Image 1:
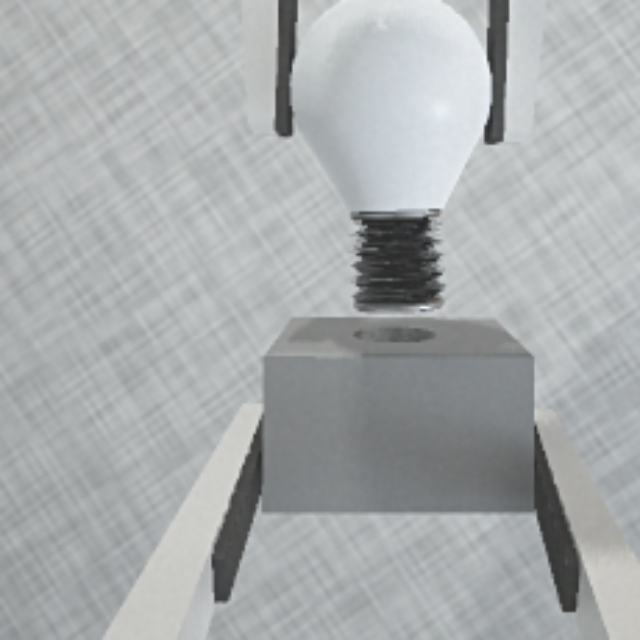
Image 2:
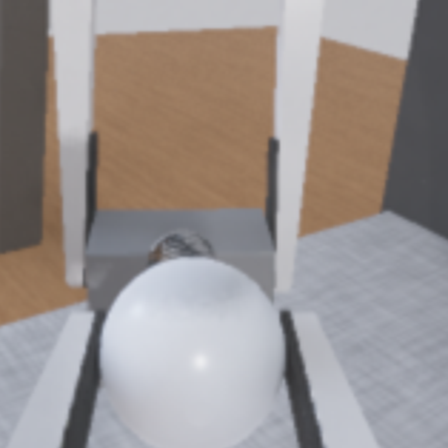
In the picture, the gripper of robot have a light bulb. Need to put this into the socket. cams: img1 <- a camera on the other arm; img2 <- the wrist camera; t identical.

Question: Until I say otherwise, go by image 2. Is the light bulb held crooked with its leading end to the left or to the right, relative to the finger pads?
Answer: left
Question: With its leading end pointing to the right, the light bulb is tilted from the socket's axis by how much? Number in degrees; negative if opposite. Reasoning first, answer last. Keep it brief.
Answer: Leading end at [181, 260]
50 mm back along its center line: [197, 392]
If it were straight, that would be at [184, 392]
The difference has a component of 13.4 px to the right
At about 5.68 px/mm, that's 13.4 / 5.68 = 2.4 mm
Its tail end leans asin(2.4 / 50) = 3° that way, so its leading end points to the left
Answer: -3
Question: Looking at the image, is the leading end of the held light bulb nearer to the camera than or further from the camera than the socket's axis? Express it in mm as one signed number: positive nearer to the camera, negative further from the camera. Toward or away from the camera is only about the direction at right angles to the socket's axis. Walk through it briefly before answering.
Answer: Image 2: leading end at [181, 260], socket at [182, 317]
Image 1: leading end at [399, 306], socket at [394, 334]
Let g be the gap along the axis, d the offset away from image 2's camera, and s the offset to the right in image 2
s ≈ 0.2 mm
In image 2 it looks -13.4 mm out along the axis: 0.52 g + 0.85 d = -13.4
In image 1 it looks 4.9 mm out along the axis: 0.98 g + 0.18 d - 0.01 s = 4.9
Solving: g = 8.9 mm, d = -21.2 mm
Answer: 21.2
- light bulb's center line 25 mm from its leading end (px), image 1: [393, 165]
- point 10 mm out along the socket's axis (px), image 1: [395, 286]
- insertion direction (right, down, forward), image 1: [-0.01, 1.00, -0.01]
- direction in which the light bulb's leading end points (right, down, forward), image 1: [0.04, 1.00, -0.01]
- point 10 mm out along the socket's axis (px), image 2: [182, 339]
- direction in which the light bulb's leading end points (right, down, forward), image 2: [-0.07, -0.25, 0.96]
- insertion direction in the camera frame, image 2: [-0.03, -0.25, 0.97]
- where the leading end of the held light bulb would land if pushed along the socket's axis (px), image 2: [181, 243]
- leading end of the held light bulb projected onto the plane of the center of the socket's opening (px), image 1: [399, 356]
